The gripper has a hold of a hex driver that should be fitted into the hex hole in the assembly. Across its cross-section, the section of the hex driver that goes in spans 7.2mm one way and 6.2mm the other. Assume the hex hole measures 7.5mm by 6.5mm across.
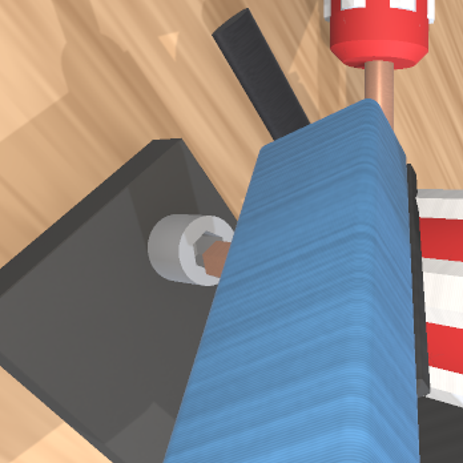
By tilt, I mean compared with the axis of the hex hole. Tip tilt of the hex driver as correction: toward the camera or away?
As correction, the tip should be tilted 5° toward the camera.

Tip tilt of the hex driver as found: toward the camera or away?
As found, the tip is tilted 5° away from the camera.

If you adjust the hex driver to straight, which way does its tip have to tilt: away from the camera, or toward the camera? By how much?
Toward the camera, 5 degrees

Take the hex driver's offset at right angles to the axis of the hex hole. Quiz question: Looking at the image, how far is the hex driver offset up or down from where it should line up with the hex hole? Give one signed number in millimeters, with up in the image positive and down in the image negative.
-1.4 mm
